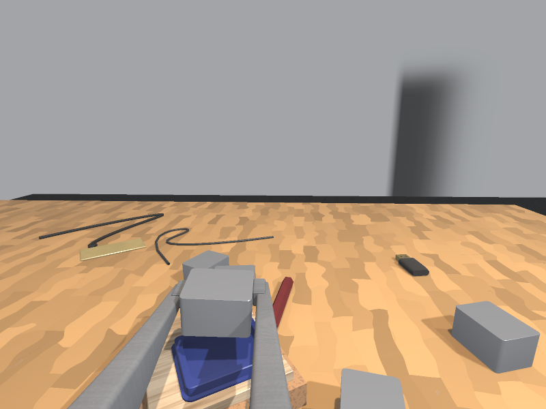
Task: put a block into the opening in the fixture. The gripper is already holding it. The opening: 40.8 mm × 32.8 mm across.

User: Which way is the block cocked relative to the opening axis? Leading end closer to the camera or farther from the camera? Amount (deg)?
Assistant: 5.4 degrees farther
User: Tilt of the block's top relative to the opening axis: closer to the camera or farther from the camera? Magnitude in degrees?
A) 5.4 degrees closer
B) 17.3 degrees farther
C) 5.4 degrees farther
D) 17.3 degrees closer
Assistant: A
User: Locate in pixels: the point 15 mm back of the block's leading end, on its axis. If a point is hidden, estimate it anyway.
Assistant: [219, 295]
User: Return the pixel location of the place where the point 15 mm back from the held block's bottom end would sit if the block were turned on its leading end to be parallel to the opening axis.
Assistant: [217, 294]
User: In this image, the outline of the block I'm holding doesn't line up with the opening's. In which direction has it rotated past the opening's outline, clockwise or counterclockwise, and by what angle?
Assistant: Clockwise, 24.7°.
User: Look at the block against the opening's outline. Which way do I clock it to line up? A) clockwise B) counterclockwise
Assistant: B
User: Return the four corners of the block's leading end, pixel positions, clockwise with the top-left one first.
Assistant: [192, 301], [252, 303], [250, 338], [180, 335]
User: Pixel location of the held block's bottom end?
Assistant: [219, 318]
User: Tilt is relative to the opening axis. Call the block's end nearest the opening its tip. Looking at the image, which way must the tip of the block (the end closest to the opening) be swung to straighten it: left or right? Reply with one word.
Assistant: right
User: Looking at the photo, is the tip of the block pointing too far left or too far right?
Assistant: It's pointing too far left.
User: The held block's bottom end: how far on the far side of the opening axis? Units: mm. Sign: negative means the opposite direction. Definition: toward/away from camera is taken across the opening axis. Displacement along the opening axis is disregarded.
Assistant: 5.4
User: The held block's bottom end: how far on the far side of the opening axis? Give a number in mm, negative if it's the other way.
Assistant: 5.4
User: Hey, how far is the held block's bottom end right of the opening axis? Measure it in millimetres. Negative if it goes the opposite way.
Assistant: -1.4
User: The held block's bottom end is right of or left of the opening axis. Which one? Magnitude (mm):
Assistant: 1.4 mm left
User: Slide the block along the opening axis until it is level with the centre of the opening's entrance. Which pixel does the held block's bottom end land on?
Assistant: [220, 339]
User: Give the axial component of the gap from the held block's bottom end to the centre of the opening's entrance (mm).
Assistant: 13.9
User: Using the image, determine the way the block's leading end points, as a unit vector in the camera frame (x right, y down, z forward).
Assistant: [-0.06, 0.94, 0.33]
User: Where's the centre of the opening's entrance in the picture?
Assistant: [223, 345]
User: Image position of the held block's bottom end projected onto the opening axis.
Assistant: [222, 323]
